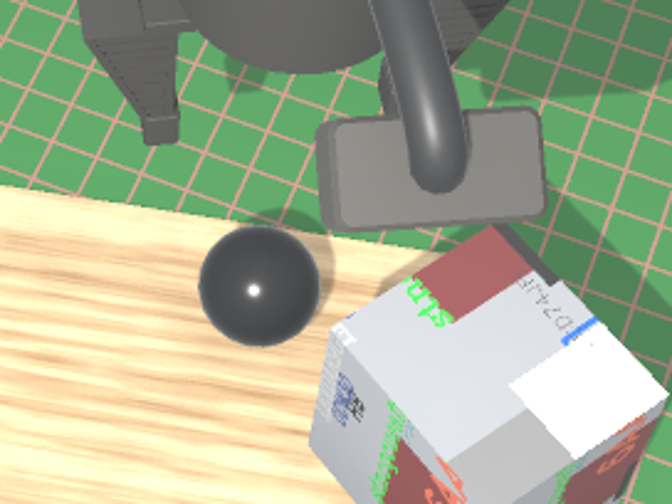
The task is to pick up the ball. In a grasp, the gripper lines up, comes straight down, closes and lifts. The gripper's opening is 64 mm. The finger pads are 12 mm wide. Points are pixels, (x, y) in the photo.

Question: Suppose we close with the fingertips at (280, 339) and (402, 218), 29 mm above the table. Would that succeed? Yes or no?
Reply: No
